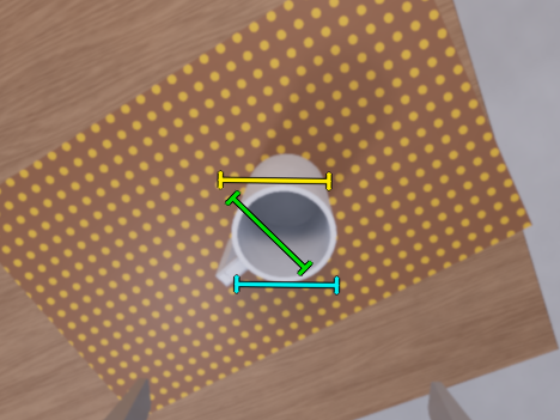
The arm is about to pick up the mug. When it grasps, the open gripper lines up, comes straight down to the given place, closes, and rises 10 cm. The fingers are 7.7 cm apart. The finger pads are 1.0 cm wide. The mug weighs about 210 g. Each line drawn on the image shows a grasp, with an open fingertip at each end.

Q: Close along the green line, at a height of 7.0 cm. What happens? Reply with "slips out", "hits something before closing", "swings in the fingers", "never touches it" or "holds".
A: holds
